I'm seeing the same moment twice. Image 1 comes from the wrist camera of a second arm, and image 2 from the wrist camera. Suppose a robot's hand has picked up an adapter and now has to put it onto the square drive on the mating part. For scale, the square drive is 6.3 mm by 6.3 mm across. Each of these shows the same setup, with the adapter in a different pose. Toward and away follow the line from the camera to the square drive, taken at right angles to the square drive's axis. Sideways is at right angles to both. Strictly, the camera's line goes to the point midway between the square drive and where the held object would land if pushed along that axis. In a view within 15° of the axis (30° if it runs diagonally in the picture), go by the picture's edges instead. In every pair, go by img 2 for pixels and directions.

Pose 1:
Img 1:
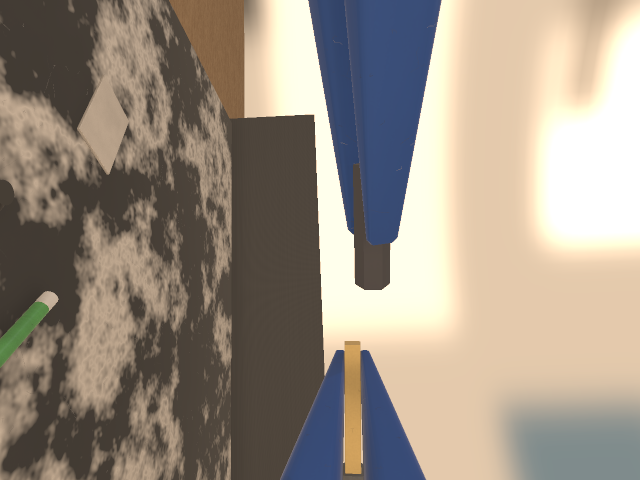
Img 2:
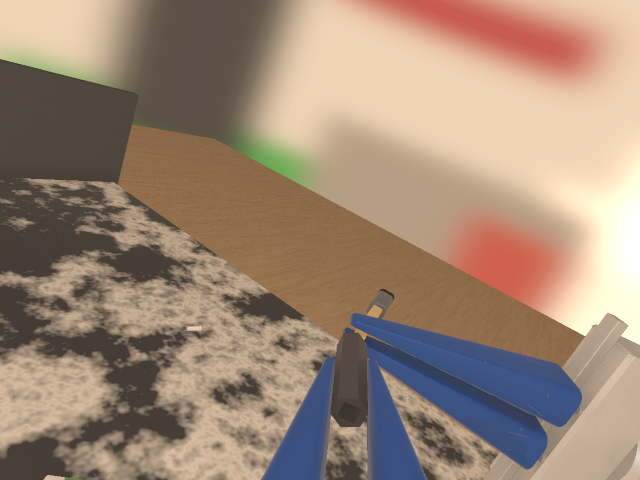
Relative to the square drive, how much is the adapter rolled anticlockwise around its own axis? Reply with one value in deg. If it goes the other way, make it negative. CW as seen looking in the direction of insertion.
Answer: 0

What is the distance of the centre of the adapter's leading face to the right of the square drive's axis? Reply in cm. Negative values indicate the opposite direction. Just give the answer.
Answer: +0.34

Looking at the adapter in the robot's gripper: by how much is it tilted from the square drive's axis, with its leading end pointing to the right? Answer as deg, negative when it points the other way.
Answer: -13

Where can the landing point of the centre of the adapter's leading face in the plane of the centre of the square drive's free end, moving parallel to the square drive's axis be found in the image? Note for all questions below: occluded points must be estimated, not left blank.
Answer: x=363, y=327

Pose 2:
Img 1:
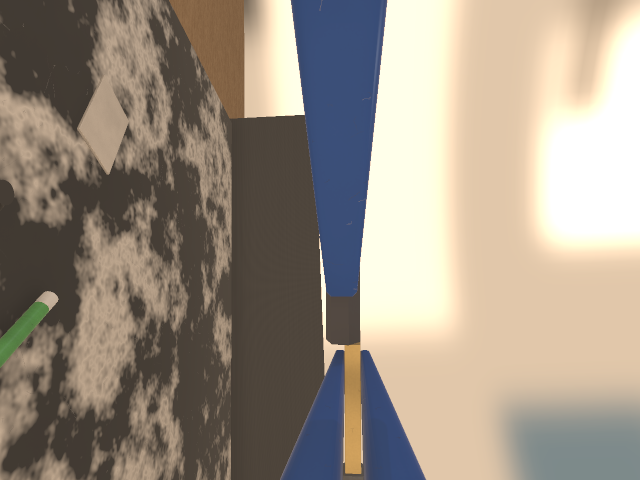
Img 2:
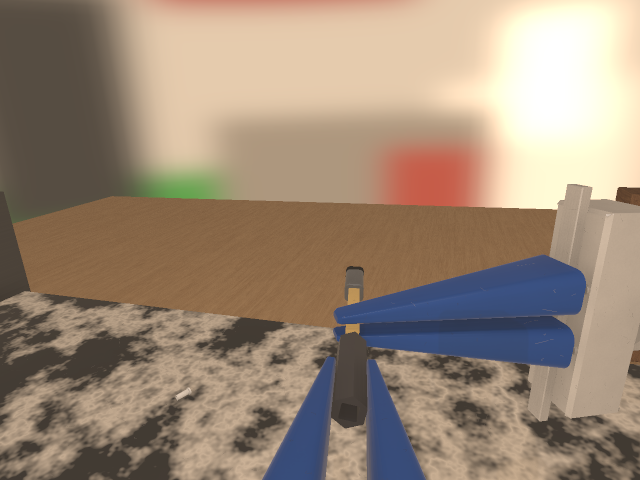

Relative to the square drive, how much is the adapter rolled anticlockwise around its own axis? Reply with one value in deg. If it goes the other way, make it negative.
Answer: -10

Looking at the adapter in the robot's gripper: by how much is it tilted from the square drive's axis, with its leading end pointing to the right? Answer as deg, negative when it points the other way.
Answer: 0

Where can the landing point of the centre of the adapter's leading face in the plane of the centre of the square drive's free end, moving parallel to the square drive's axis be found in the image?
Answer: x=351, y=343

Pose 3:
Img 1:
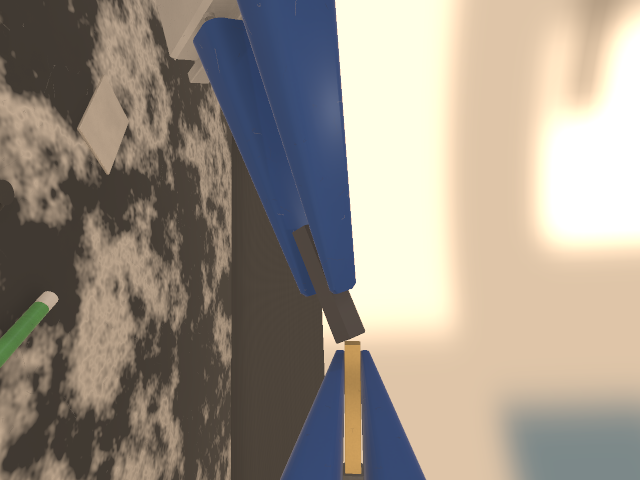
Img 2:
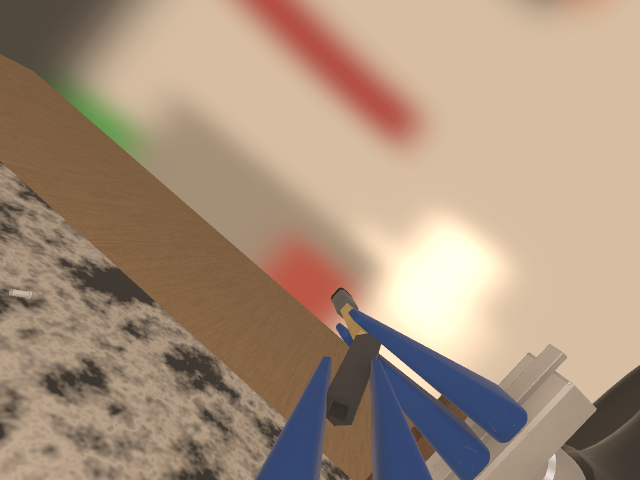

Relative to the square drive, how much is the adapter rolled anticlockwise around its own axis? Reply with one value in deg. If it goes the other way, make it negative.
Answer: +29

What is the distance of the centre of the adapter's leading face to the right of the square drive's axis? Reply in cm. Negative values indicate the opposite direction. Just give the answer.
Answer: +0.06

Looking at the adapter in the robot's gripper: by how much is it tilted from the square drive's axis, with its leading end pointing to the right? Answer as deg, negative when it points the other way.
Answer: +25

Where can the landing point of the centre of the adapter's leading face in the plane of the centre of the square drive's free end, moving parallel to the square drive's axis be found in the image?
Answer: x=365, y=343
